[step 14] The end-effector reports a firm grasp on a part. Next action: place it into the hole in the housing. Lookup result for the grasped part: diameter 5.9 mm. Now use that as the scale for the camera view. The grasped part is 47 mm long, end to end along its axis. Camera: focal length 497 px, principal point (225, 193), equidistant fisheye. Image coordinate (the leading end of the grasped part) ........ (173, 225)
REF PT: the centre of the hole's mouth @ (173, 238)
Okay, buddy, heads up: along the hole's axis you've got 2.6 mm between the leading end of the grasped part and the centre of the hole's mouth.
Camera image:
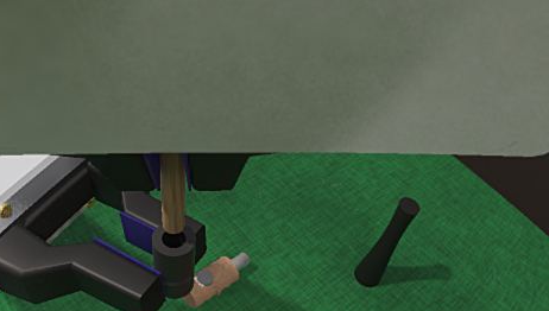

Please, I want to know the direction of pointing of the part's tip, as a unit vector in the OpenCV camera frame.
[-0.07, 0.60, 0.79]
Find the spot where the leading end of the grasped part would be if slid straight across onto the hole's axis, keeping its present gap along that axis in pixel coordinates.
(173, 232)
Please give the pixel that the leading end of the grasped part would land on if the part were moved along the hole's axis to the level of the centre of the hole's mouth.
(173, 231)
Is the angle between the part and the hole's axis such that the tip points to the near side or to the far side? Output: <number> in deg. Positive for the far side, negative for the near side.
5.7
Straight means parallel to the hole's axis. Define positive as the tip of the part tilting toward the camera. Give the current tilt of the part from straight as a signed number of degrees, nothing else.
-5.7
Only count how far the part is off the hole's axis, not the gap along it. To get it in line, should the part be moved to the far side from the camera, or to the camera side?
To the camera side, 2 mm.
